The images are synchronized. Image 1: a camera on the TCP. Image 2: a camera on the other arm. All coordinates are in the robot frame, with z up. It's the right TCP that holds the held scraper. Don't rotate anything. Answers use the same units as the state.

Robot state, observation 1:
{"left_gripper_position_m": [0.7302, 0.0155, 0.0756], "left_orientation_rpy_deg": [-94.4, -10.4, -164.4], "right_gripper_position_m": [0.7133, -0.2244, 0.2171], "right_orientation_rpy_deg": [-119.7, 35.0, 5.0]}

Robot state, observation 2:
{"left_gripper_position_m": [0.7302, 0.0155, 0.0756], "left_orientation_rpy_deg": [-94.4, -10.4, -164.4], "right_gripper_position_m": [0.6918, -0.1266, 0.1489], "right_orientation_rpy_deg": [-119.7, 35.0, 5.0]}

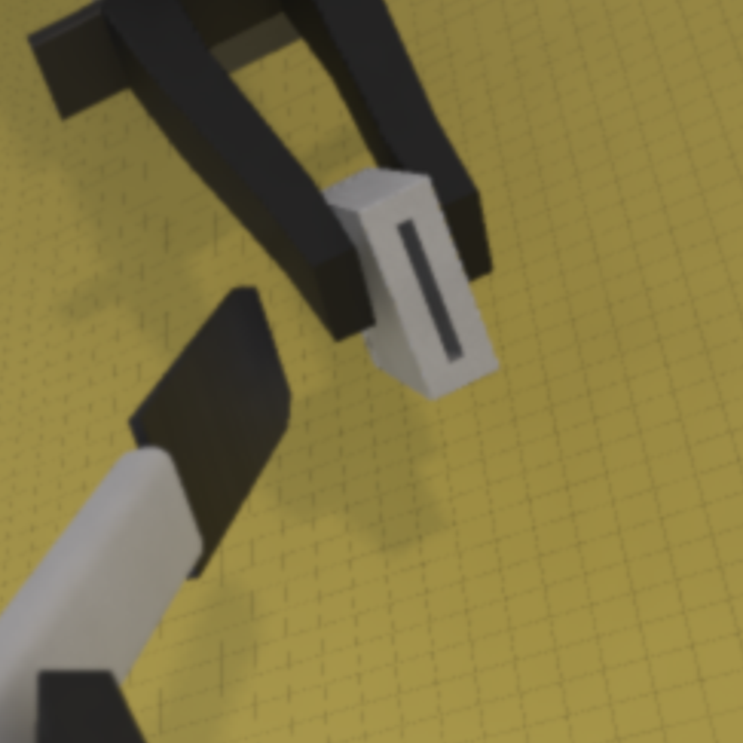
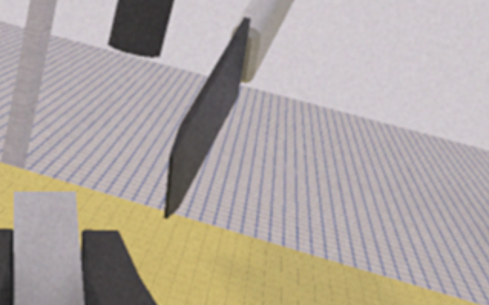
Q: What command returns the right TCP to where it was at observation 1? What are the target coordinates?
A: [0.7133, -0.2244, 0.2171]
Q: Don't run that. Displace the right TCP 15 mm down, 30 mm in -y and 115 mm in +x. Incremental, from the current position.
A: [0.1150, -0.0300, -0.0150]
